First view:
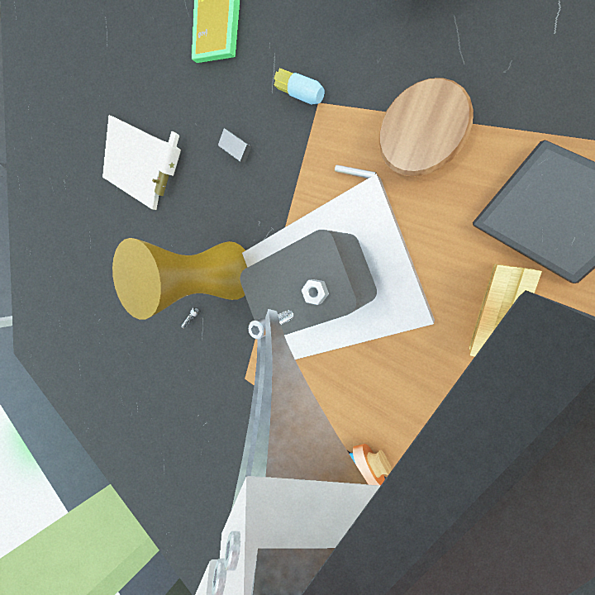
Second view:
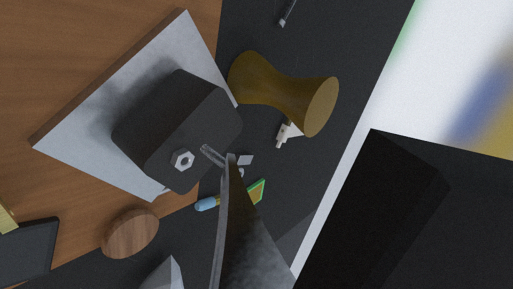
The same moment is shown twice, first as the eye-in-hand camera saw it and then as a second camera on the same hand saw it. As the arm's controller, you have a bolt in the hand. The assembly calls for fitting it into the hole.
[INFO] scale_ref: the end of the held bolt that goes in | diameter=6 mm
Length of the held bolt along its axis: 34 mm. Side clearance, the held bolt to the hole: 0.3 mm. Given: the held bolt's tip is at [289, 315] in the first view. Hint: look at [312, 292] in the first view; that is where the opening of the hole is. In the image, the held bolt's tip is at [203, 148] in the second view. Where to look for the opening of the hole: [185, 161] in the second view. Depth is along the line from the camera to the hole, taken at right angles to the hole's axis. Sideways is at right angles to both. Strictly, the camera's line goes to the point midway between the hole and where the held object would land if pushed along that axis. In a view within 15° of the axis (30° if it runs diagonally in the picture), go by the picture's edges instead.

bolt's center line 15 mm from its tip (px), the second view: [218, 159]
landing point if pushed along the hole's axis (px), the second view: [193, 140]
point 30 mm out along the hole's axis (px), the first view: [285, 300]
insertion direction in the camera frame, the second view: [-0.74, -0.44, 0.51]
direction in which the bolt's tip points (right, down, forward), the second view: [-0.70, -0.46, 0.54]
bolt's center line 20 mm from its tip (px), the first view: [271, 323]
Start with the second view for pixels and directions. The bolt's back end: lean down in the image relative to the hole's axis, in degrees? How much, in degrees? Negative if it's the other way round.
2
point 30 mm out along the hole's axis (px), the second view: [213, 184]
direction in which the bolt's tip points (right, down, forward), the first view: [0.44, -0.18, 0.88]
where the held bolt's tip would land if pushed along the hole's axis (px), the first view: [298, 311]
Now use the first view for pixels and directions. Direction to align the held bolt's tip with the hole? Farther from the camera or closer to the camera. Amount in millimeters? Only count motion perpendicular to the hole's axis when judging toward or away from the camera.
13.8 mm closer
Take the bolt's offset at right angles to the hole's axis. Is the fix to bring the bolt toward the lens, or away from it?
Toward the lens, 13.8 mm.
